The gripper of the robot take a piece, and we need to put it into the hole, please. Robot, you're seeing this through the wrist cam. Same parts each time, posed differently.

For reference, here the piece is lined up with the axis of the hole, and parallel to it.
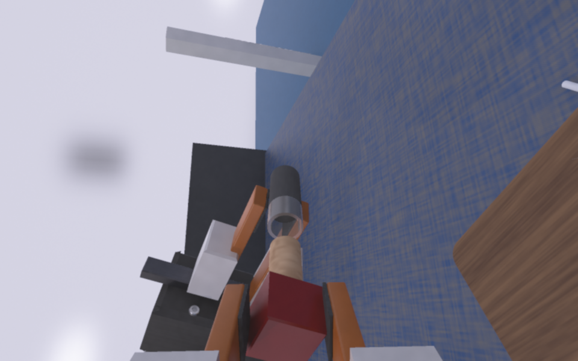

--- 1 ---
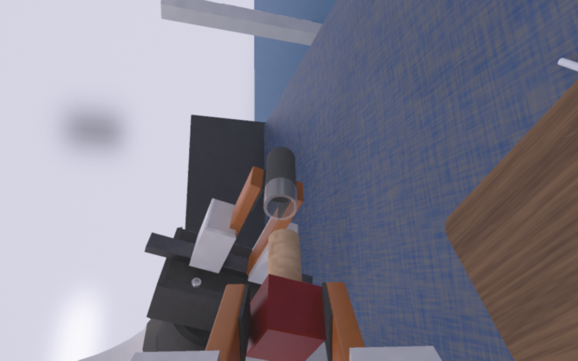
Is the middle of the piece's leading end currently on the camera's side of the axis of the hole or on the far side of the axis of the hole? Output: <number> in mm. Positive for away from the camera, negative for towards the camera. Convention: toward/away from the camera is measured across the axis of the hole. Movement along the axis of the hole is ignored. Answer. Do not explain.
-4
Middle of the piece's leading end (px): [284, 239]

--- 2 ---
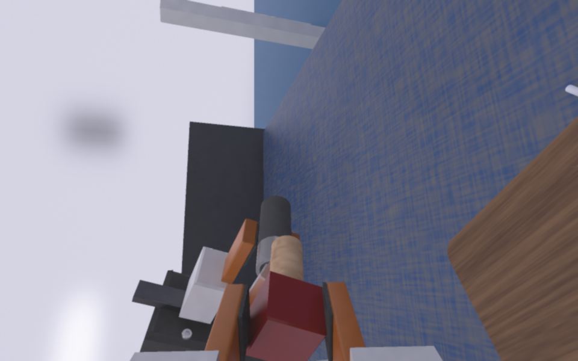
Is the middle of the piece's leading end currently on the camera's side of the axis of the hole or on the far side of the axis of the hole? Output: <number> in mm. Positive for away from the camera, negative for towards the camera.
-13
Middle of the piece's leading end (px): [287, 247]
